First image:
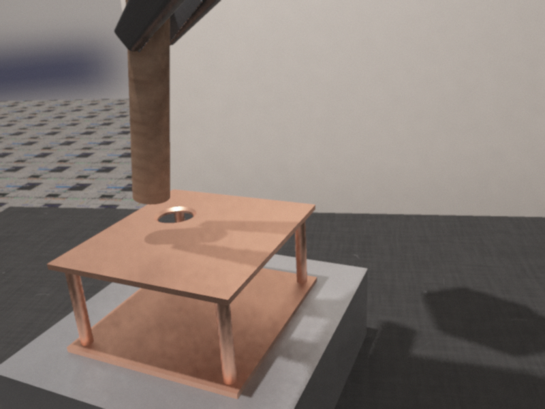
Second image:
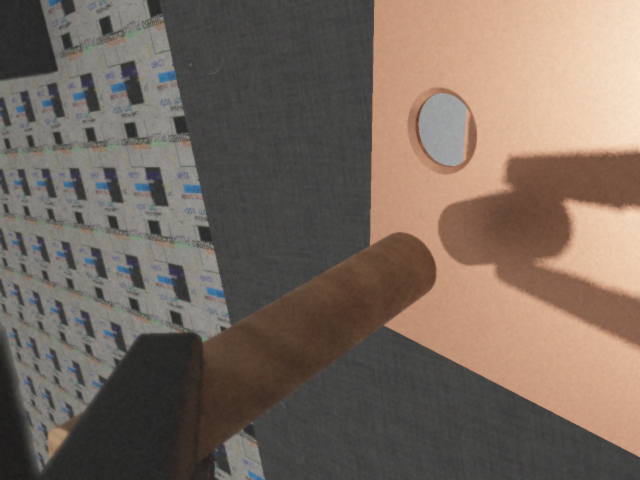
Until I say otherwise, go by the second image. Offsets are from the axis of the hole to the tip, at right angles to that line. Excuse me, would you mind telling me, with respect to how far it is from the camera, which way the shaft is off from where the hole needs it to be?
Too far from the camera
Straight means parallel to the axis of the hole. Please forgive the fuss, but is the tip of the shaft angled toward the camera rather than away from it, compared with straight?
No
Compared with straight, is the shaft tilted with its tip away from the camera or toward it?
It's tilted with its tip away from the camera.
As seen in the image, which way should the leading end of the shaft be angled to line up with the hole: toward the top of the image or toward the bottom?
bottom
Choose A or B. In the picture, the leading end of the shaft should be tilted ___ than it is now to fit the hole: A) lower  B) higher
A
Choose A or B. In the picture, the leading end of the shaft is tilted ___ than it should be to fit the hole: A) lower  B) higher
B
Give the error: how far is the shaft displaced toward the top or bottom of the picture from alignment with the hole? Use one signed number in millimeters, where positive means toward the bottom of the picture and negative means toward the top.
+23.3 mm
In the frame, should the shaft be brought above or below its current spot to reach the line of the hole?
Above
